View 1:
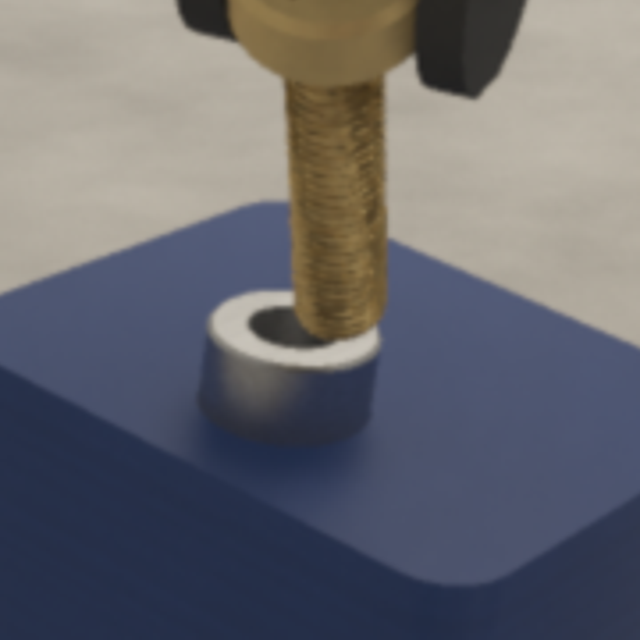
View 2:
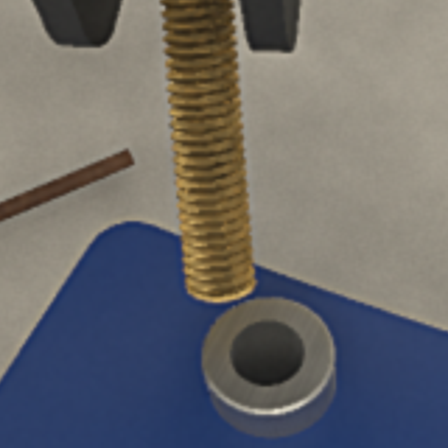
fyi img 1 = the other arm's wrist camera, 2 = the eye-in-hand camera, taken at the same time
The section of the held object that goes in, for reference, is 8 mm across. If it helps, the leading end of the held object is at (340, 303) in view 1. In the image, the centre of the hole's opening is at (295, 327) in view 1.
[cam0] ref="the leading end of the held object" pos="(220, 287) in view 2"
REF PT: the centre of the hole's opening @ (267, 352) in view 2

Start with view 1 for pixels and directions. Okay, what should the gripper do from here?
Tilt the held object's tail end 6° right and 33° to the far side, pivoting on its tip. Shift the held object 3.5 mm left and 6.4 mm to the far side. Then slide it straight in.
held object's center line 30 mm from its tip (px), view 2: (199, 25)
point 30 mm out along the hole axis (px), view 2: (242, 204)
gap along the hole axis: 5.7 mm
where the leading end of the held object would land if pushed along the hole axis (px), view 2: (226, 311)
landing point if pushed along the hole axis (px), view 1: (331, 365)
